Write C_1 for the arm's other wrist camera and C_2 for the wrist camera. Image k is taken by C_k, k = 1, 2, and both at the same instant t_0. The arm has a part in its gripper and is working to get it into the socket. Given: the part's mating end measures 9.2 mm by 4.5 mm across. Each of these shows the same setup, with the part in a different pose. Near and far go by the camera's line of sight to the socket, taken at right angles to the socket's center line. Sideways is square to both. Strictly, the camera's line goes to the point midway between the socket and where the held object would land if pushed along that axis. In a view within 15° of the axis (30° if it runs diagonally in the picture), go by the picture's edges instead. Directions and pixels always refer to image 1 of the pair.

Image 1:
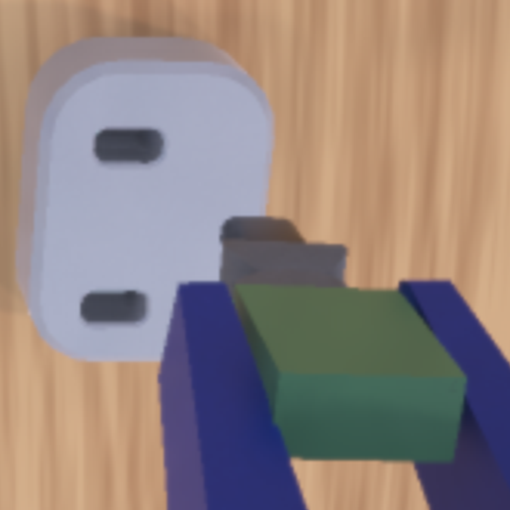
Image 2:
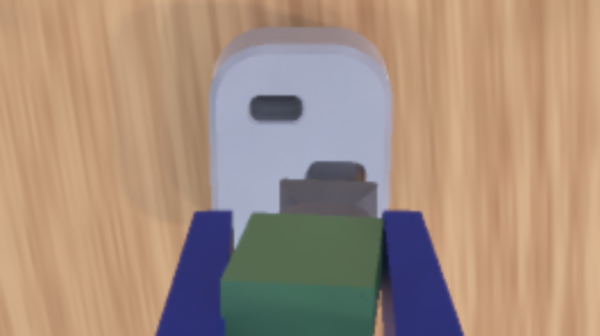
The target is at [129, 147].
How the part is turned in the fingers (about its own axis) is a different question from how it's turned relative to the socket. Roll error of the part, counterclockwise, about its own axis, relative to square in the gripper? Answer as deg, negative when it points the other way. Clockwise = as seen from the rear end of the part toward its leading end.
0

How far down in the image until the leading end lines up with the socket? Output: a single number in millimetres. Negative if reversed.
-1.6

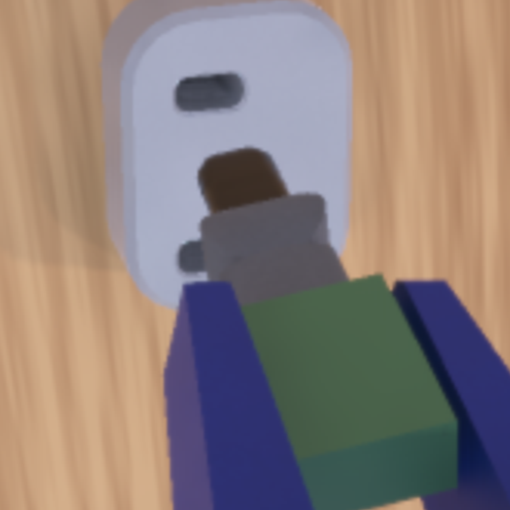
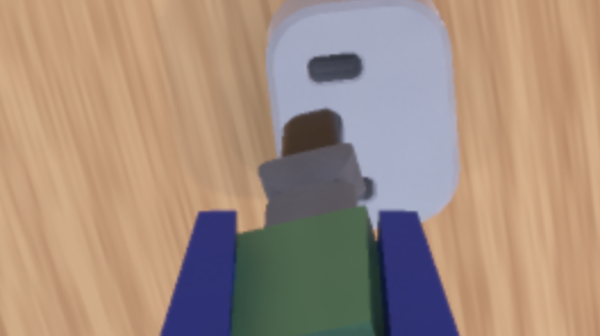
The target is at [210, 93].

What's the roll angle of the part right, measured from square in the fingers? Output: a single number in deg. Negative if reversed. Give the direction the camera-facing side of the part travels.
-16

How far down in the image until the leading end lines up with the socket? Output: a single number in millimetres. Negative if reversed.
-0.5

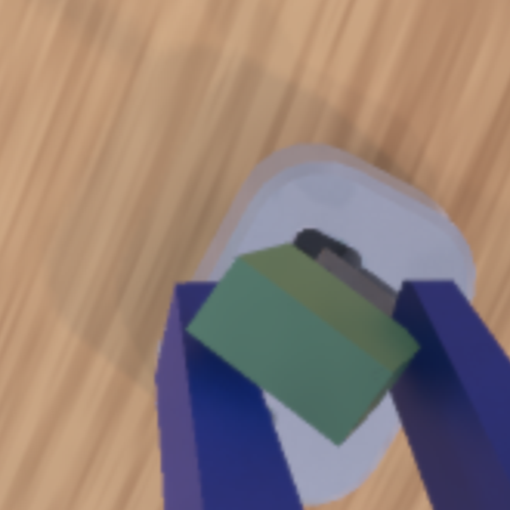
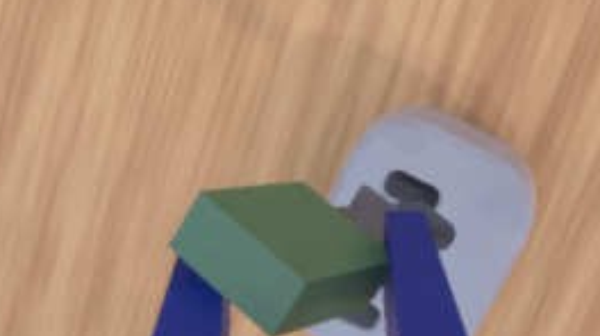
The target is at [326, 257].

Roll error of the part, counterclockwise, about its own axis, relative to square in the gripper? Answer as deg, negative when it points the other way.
-34

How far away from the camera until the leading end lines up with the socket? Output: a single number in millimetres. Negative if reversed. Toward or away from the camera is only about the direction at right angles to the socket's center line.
-4.2

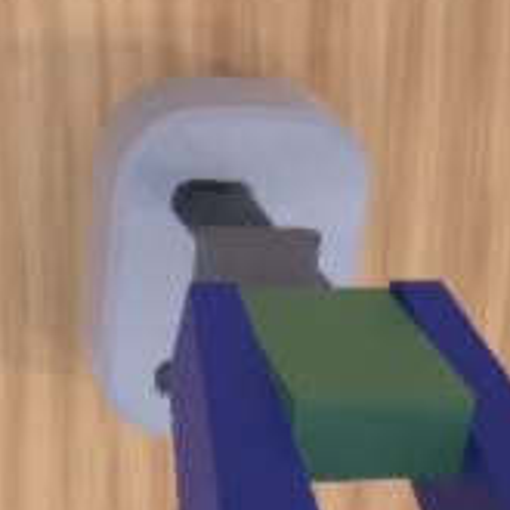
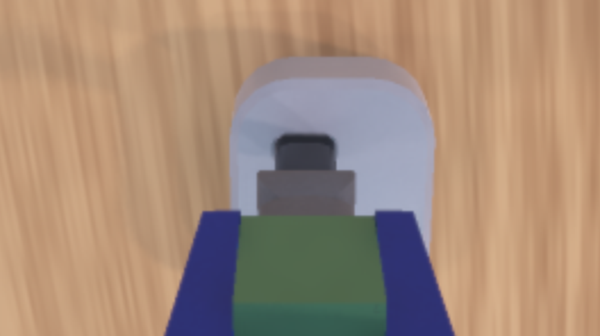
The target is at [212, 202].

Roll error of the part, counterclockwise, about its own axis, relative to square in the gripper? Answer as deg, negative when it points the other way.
0

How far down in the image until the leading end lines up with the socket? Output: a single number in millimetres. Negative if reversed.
0.0
